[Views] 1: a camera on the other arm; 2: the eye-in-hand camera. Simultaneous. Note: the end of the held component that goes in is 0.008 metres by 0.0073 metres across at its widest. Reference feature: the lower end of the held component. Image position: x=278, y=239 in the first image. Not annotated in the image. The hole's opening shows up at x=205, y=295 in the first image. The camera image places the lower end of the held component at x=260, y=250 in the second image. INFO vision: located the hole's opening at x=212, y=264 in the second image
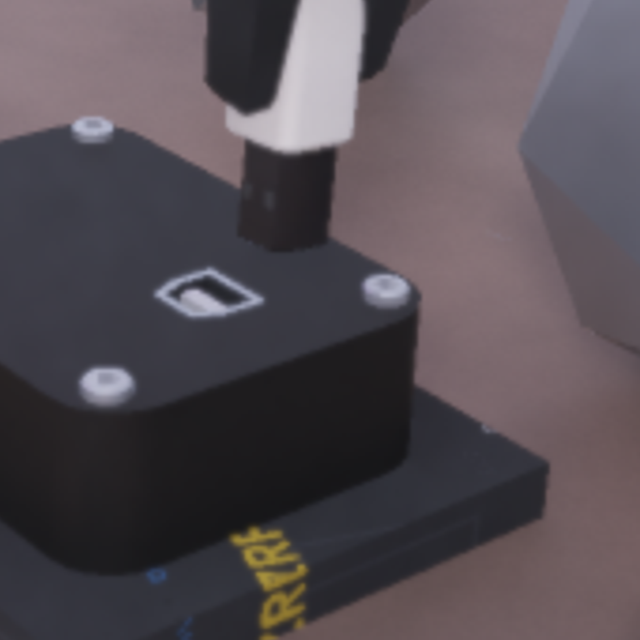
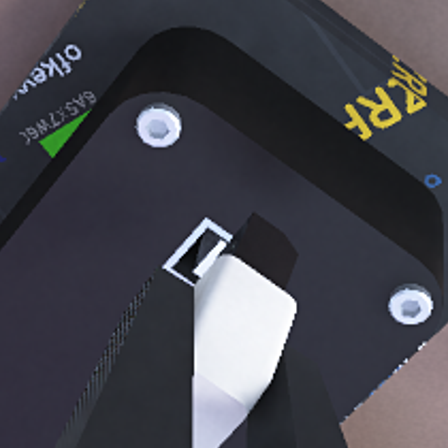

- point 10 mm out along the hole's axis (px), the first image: x=207, y=216
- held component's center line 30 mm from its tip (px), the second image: x=196, y=402
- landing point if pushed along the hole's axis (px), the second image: x=271, y=200
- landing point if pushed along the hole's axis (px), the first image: x=274, y=336

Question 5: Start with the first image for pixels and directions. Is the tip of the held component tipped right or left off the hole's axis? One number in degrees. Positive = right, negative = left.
-2

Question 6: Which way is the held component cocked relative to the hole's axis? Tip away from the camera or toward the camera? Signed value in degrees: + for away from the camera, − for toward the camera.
-5

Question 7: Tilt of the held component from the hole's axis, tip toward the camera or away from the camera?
toward

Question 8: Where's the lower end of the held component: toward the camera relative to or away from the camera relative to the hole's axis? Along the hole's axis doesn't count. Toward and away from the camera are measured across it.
toward

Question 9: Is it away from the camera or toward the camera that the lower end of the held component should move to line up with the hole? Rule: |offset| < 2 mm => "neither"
away

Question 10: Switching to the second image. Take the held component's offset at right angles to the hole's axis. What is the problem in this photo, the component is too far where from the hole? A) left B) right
B

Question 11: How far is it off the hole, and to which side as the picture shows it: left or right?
5.4 mm to the right
